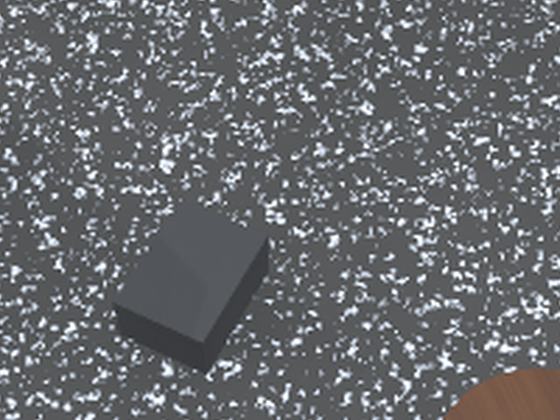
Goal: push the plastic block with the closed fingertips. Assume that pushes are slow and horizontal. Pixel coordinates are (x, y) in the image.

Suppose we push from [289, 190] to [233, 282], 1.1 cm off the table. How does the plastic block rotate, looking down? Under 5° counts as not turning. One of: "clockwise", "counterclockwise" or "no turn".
clockwise
